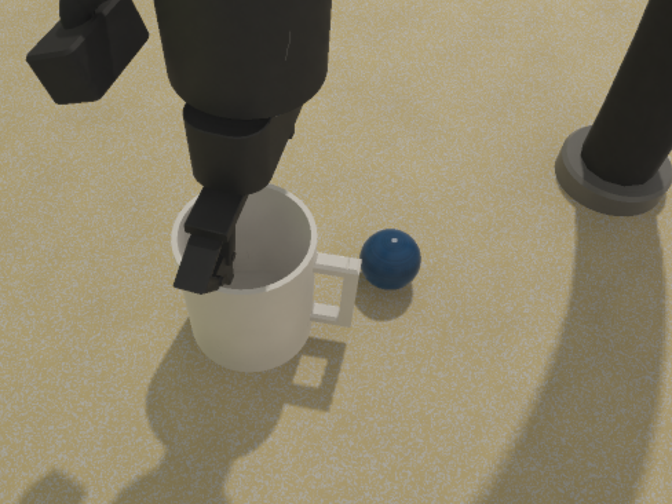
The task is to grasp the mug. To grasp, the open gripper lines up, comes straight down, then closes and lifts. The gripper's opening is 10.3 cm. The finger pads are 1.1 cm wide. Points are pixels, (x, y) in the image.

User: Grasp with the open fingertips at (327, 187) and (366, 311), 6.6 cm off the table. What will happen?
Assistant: It's held firmly, and lifts cleanly.
